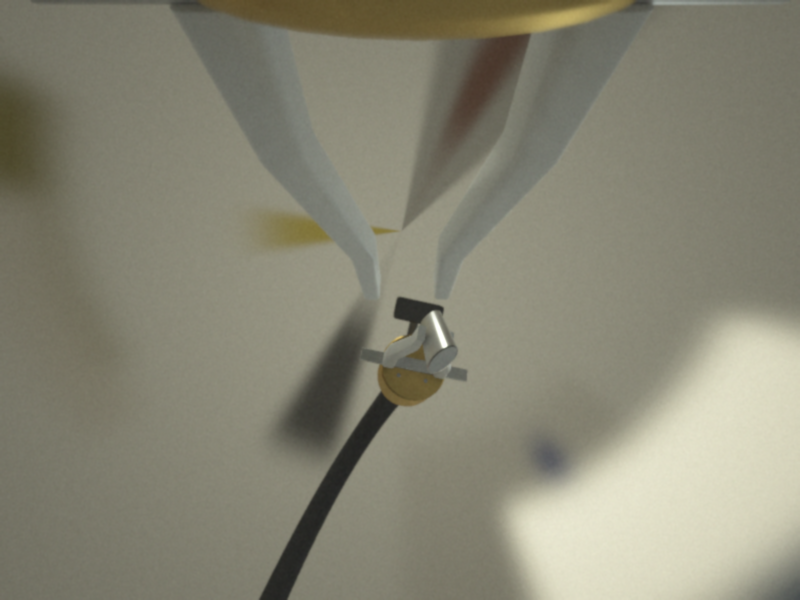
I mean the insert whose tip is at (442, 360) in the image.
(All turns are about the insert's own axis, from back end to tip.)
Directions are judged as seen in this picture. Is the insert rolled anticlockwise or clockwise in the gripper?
clockwise
